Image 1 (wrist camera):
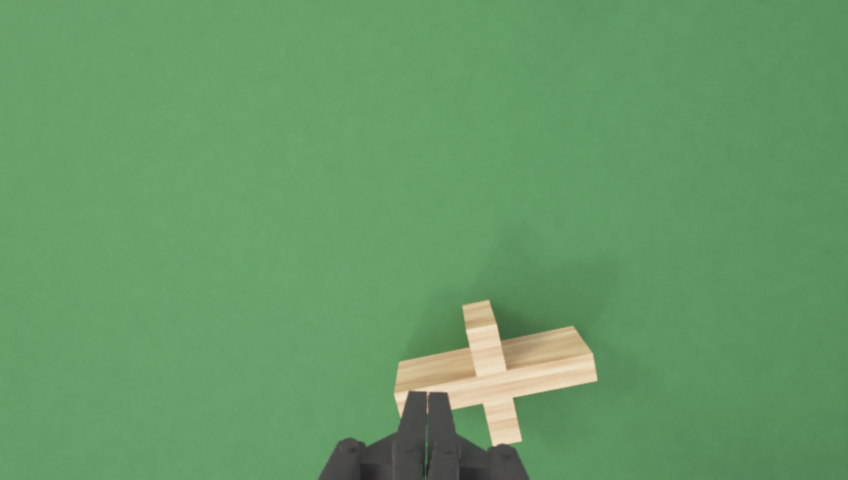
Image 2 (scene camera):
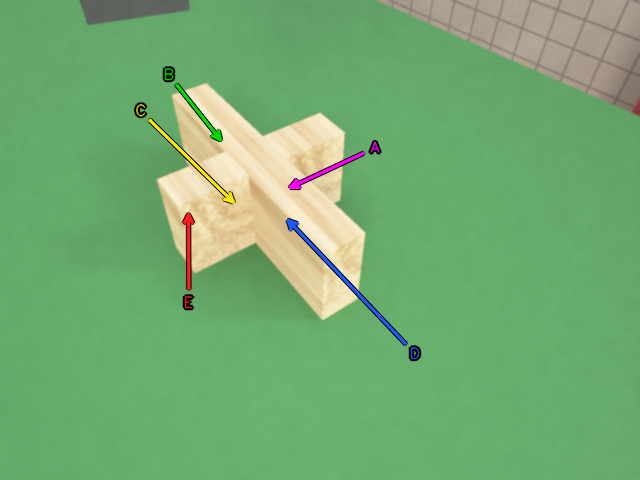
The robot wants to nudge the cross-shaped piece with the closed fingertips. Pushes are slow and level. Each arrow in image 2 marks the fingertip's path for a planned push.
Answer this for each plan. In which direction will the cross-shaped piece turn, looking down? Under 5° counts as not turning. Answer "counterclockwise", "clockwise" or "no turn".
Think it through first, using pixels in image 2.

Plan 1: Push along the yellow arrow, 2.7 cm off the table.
Center of mass: (259, 191)
Path: (150, 120) to (232, 201)
Looking along the push, its line passes 1.5 cm right of the center of mass.
Pushing on the right turns it counterclockwise.
Answer: counterclockwise
